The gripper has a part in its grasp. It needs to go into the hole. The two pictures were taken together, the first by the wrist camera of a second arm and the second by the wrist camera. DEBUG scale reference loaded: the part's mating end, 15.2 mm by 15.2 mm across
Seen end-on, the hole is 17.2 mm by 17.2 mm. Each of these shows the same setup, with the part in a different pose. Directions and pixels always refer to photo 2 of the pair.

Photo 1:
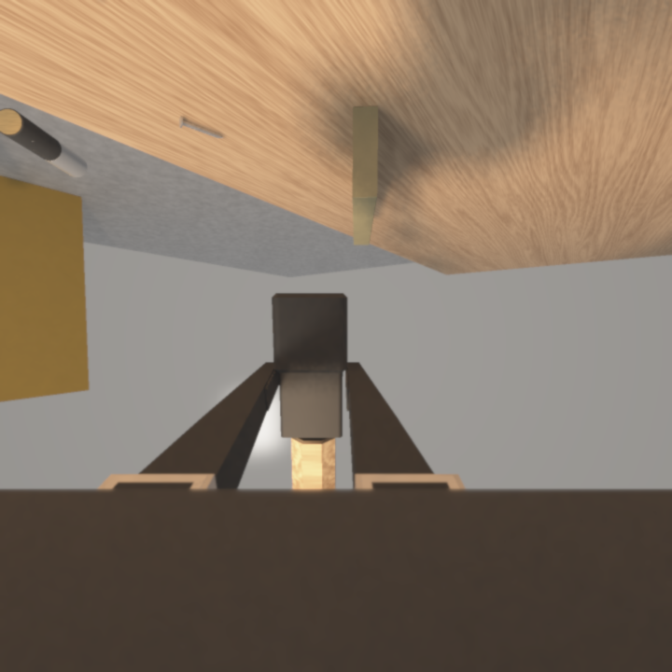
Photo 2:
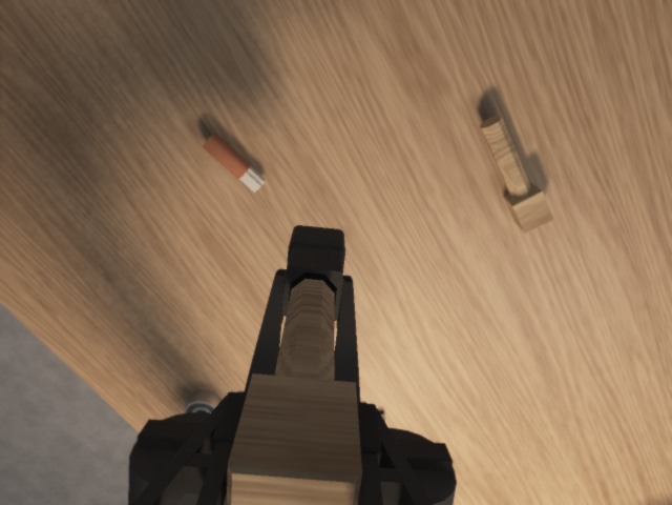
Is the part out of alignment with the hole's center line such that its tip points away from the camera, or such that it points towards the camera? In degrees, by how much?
0°
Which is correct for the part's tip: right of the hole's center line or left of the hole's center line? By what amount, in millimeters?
0.0 mm

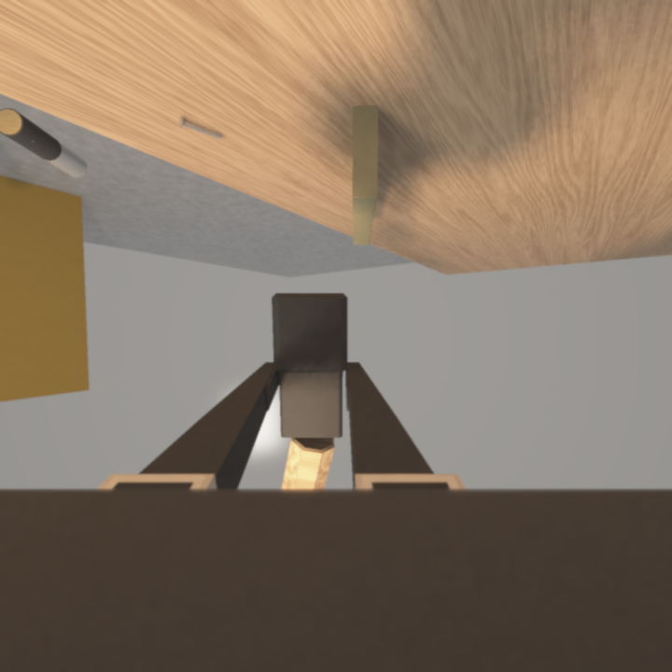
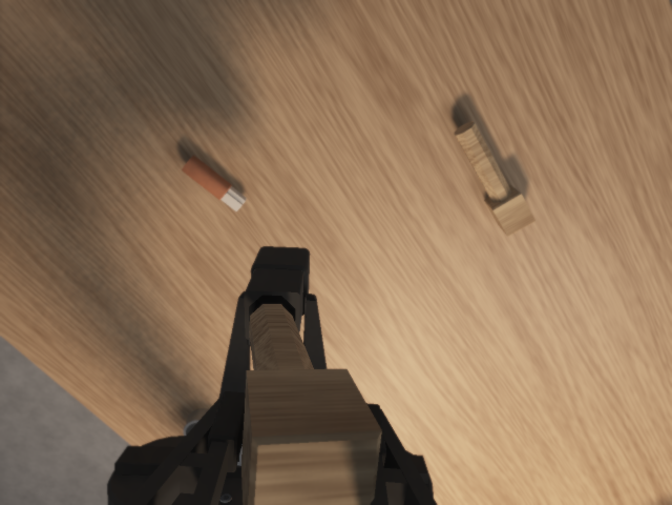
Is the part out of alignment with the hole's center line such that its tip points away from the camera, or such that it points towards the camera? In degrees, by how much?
away, 11°
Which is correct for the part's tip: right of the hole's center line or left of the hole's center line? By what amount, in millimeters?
right, 0.2 mm

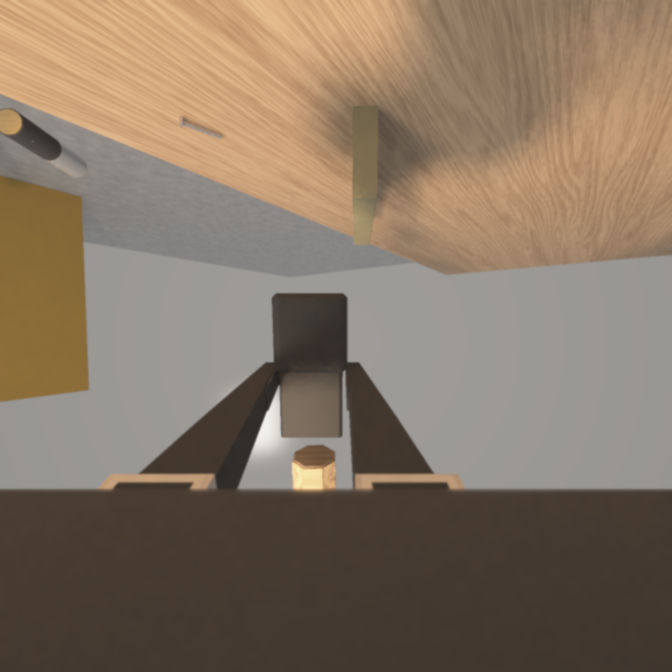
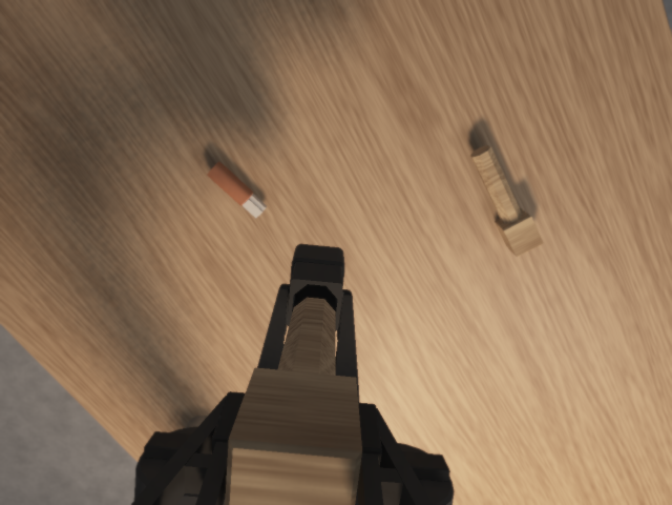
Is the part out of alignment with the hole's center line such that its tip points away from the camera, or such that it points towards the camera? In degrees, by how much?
away, 3°
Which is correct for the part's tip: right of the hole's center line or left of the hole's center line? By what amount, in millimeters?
0.0 mm
